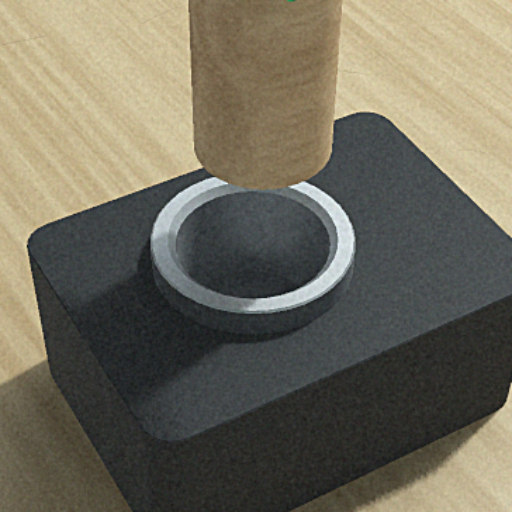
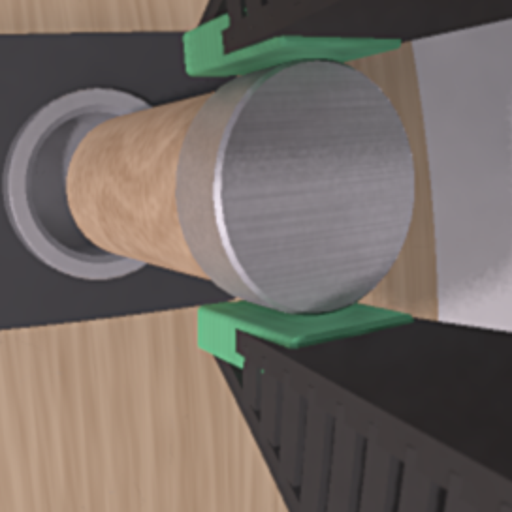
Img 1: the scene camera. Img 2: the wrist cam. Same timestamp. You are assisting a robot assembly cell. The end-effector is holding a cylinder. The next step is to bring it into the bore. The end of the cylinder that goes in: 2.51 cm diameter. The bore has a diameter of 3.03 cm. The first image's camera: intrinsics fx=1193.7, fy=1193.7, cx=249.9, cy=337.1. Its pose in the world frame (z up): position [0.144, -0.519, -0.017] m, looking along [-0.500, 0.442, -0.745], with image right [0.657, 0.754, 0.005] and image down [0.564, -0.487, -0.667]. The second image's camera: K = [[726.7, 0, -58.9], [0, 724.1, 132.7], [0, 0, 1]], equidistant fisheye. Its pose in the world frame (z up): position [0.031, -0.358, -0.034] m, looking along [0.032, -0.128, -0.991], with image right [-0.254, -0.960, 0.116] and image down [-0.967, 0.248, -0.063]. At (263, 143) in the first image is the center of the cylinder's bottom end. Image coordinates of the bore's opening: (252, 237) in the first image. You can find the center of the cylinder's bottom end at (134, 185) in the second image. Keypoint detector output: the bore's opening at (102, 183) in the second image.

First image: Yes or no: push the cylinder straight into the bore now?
Yes. It's lined up and straight, so guide it straight in.
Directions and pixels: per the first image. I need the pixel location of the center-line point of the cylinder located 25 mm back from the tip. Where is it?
(265, 24)
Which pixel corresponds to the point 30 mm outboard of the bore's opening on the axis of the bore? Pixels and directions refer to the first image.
(254, 112)
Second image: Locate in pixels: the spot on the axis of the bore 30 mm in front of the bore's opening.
(161, 184)
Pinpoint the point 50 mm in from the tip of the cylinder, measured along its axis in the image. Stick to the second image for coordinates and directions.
(293, 186)
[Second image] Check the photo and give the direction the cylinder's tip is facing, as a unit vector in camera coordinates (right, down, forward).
[-0.12, 0.06, 0.99]
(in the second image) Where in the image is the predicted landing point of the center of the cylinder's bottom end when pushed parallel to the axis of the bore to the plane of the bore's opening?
(94, 184)
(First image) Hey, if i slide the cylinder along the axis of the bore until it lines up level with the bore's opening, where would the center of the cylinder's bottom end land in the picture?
(261, 233)
